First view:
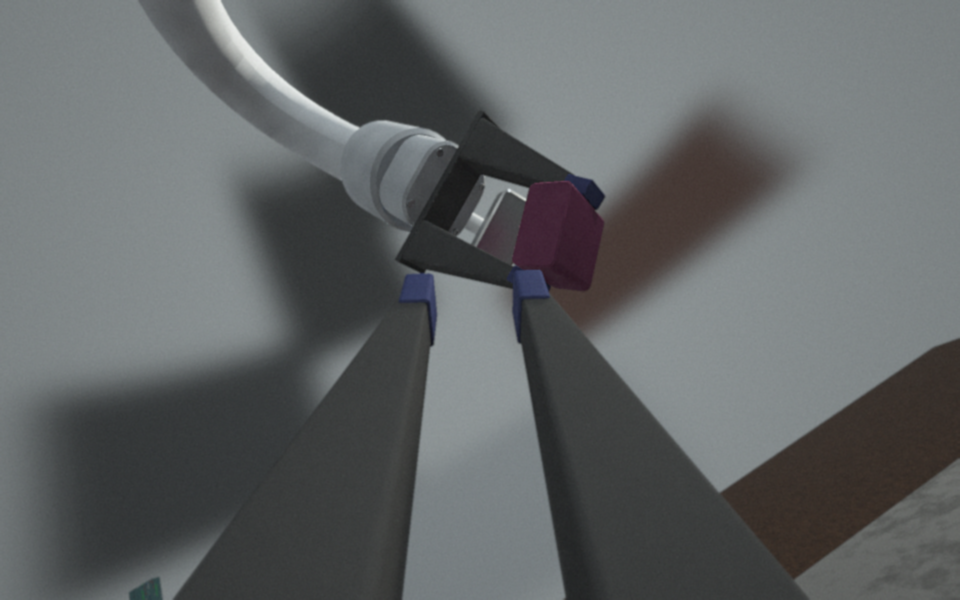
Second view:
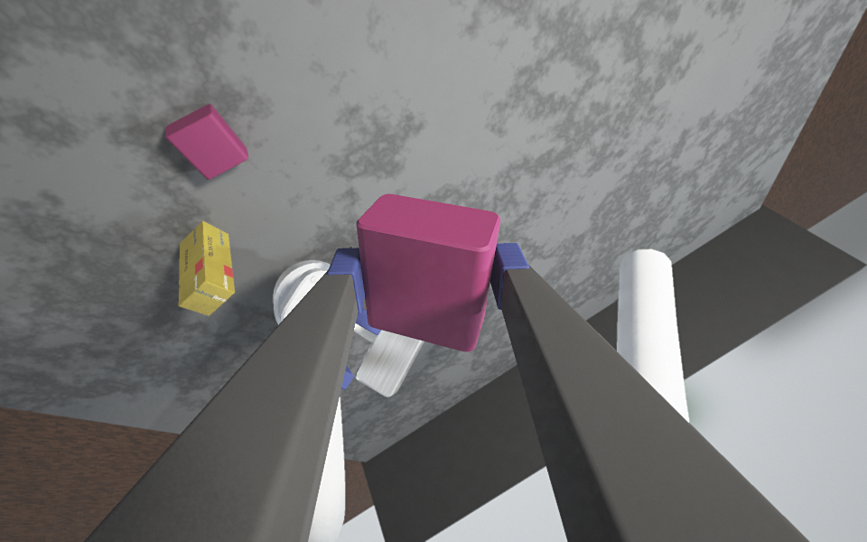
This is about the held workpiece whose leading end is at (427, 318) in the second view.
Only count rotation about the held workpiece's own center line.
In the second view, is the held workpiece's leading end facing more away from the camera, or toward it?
away

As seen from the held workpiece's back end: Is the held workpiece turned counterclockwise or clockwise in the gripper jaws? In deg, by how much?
clockwise, 19 degrees
